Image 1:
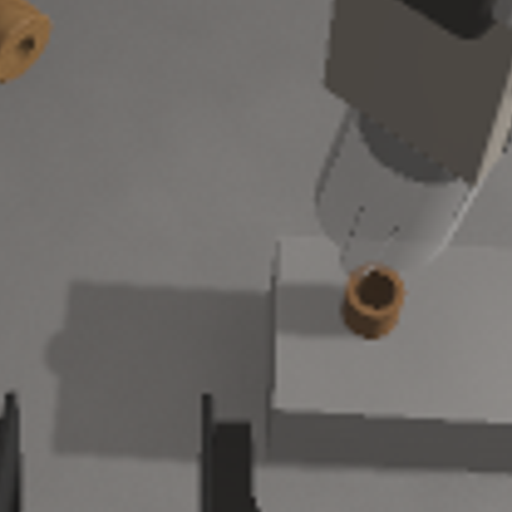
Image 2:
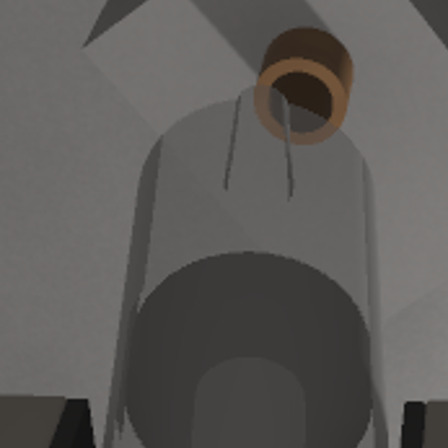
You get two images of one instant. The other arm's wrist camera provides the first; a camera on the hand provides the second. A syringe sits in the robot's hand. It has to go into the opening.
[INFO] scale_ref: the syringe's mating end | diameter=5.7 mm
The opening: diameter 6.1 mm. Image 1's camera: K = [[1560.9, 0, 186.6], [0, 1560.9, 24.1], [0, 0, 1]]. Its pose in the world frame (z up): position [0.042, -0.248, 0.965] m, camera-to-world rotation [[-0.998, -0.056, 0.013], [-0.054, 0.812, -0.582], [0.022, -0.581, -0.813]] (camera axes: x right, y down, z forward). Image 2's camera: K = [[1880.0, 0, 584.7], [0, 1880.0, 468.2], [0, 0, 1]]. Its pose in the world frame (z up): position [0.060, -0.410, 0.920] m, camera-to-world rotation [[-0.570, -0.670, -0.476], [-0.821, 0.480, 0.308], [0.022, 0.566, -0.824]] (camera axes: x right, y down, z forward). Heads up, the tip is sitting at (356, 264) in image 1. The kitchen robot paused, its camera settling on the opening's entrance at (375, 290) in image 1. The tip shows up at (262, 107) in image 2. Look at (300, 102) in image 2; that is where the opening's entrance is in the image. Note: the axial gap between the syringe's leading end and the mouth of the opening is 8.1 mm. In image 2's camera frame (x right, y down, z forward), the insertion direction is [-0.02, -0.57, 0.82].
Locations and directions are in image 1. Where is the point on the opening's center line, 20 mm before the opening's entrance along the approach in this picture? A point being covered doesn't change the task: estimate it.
(393, 225)
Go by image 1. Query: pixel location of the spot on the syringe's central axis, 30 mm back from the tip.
(410, 153)
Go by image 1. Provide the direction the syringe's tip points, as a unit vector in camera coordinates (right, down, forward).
[-0.14, 0.59, 0.79]
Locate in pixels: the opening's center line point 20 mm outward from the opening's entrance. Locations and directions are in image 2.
(275, 198)
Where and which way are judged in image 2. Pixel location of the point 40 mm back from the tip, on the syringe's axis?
(251, 375)
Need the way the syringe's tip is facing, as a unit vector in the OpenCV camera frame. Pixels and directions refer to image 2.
[-0.11, -0.63, 0.77]
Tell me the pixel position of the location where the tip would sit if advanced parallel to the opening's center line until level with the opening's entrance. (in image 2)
(272, 71)
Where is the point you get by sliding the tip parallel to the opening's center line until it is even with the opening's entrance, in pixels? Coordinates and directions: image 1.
(350, 289)
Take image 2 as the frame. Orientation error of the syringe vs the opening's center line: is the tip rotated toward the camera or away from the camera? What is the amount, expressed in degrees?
Toward, 3°
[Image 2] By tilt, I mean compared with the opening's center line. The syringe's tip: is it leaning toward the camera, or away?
toward
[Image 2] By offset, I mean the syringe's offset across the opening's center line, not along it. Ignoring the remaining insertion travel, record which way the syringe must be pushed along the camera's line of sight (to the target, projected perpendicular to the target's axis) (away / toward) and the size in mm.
Away, 2.1 mm
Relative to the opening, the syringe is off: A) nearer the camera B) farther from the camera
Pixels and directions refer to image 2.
A
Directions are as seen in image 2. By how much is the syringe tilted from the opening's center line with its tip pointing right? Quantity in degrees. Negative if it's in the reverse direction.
-6
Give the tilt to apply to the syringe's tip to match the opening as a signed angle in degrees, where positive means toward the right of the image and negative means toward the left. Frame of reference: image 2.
+6°
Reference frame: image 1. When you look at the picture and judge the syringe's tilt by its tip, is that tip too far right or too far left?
The tip is too far left.
